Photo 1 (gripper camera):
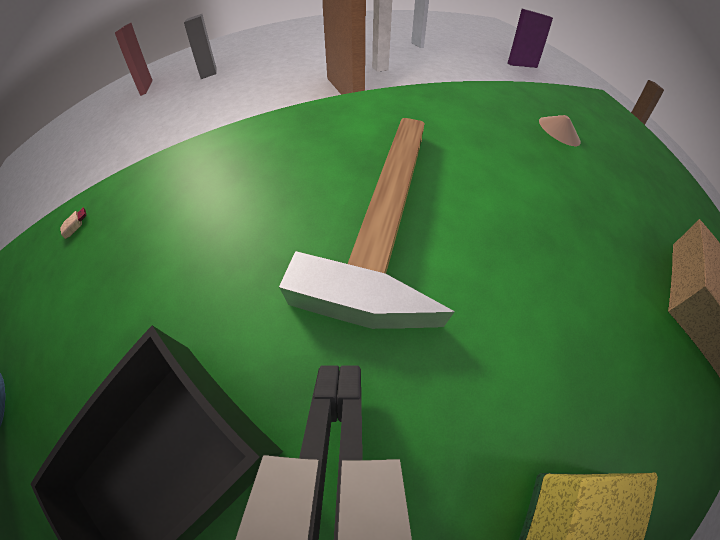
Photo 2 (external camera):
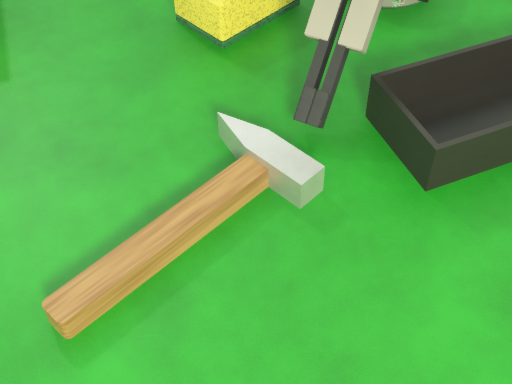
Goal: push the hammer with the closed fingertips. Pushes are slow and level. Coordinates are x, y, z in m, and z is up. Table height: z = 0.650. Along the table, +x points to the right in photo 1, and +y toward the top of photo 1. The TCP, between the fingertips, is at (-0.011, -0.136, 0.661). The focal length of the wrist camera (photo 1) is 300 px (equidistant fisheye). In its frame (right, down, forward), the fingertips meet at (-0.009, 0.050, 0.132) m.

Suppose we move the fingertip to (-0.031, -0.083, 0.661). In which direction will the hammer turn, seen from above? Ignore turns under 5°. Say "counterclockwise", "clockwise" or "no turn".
clockwise

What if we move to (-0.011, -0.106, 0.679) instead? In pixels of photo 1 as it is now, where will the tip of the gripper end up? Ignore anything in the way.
(339, 303)

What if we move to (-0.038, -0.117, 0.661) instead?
(286, 336)
